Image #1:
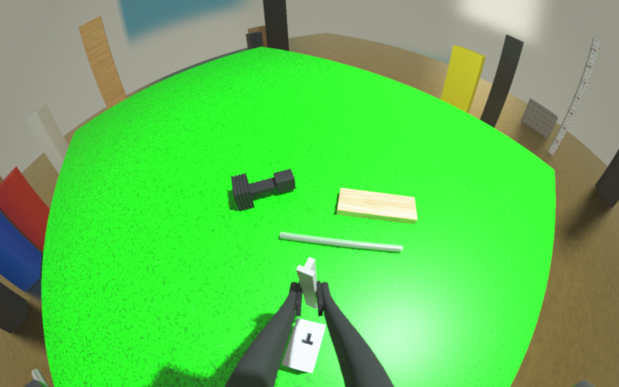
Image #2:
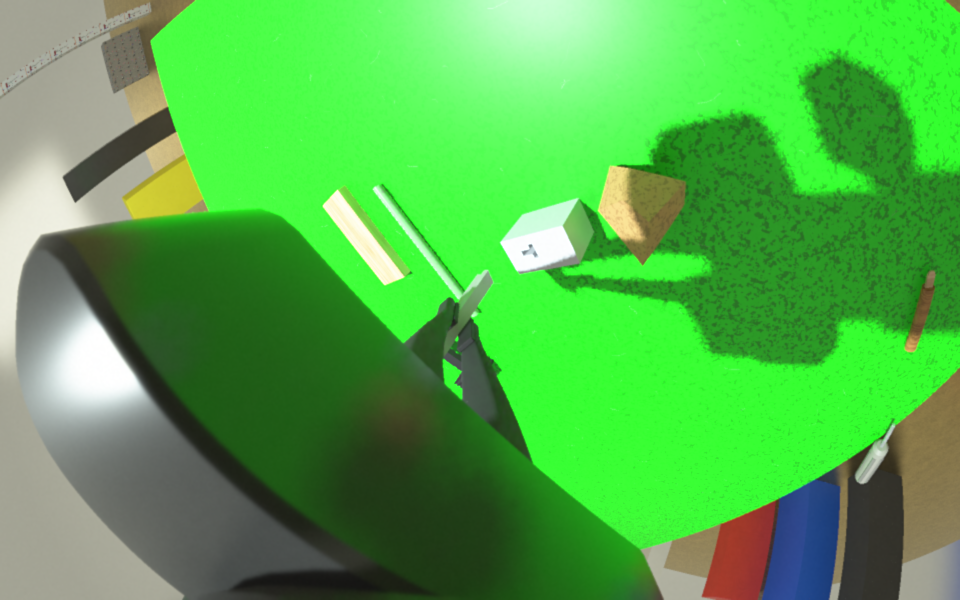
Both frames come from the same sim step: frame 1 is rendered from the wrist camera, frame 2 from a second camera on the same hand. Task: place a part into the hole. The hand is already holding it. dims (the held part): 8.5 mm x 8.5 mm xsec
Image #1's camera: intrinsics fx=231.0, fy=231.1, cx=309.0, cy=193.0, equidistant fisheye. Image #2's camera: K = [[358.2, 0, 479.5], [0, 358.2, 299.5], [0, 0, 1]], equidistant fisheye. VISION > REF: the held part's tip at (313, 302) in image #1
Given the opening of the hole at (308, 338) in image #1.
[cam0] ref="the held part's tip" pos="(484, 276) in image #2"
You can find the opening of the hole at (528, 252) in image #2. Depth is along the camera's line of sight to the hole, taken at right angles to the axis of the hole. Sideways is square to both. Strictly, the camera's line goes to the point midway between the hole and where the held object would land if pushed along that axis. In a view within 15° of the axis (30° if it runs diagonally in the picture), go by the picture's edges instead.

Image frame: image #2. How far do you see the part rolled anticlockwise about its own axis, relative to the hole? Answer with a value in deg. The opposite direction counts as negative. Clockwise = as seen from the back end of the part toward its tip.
-10
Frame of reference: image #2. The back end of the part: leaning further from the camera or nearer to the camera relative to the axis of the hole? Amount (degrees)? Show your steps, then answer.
Tip at (484, 276)
20 mm back along its center line: (467, 300)
If it were straight, that would be at (467, 299)
The difference has a component of 0.2 px further from the camera
At about 1.16 px/mm, that's 0.2 / 1.16 = 0.2 mm
Its back end leans asin(0.2 / 20) = 1° that way, so its tip points nearer to the camera
Final answer: further, 1 deg
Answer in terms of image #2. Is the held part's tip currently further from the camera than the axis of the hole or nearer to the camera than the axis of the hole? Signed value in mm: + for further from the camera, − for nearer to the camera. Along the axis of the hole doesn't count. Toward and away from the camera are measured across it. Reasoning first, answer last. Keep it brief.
Tip at (484, 276), hole at (528, 252)
Gap along the axis ≈ 11.2 mm
Pushed straight in, it lands at (493, 264)
Its miss has a component of 30.4 px further from the camera
Scale that way ≈ 1.31 px/mm
Offset = 30.4 / 1.31 = 23.2 mm
Final answer: +23.2
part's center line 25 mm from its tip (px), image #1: (312, 291)
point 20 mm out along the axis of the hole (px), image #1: (307, 335)
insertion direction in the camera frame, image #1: [0.03, 0.67, 0.74]
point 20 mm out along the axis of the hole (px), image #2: (513, 275)
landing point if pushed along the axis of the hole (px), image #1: (314, 306)
